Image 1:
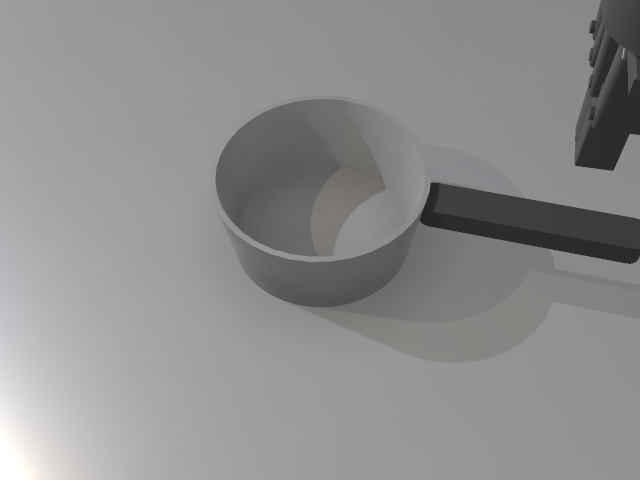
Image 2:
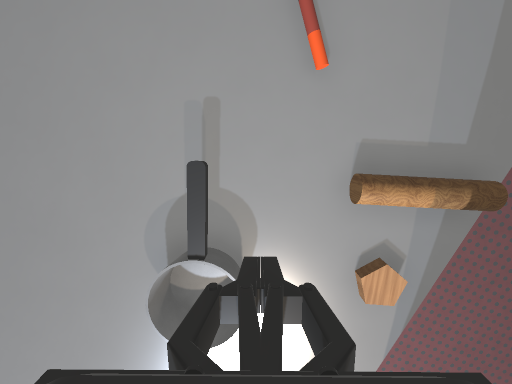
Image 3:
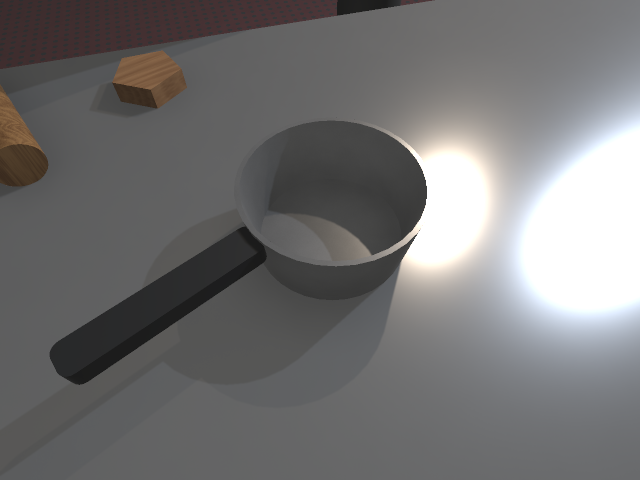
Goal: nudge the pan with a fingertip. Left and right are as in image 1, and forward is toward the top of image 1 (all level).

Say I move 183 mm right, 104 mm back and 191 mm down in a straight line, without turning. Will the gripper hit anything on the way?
Yes.
